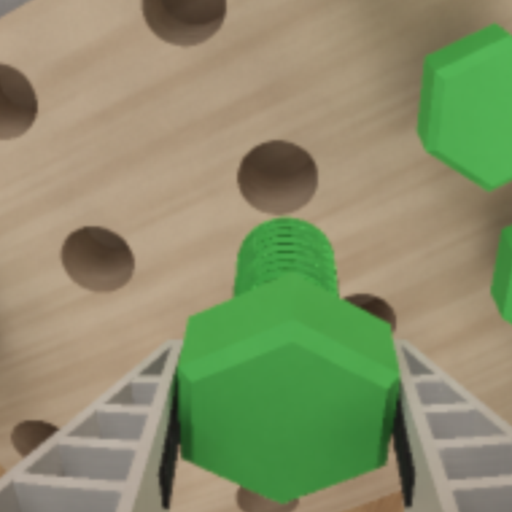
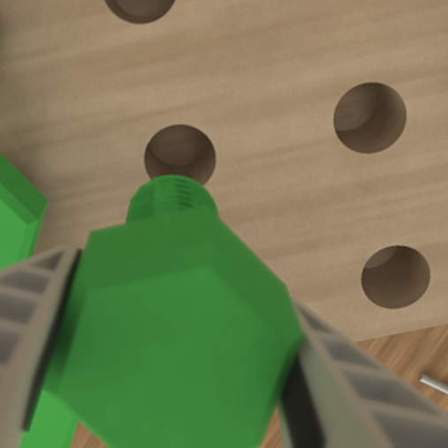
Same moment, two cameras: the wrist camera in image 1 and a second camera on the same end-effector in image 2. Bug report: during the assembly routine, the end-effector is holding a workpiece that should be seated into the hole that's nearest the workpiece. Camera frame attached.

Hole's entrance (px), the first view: [277, 178]
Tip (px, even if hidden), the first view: [286, 258]
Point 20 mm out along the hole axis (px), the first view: [277, 212]
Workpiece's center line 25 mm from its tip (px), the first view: [286, 327]
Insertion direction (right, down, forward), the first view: [-0.01, -0.27, 0.96]
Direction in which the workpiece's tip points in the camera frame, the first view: [-0.01, -0.27, 0.96]
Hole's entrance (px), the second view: [180, 159]
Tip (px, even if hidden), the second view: [172, 216]
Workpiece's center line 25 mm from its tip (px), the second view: [172, 272]
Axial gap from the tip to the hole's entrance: 42.5 mm
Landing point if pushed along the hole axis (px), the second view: [173, 158]
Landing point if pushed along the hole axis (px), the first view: [285, 177]
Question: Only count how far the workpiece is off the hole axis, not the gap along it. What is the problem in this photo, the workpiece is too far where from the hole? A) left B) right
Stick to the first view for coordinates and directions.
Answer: B
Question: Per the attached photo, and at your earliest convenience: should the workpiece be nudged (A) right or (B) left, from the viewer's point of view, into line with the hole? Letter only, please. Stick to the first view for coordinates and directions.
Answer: B
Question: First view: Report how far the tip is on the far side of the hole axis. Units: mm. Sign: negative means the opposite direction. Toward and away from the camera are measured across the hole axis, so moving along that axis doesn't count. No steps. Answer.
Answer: -0.2
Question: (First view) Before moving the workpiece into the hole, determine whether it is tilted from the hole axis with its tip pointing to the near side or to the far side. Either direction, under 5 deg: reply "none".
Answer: none
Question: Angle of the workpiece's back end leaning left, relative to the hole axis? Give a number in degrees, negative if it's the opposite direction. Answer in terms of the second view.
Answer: 0
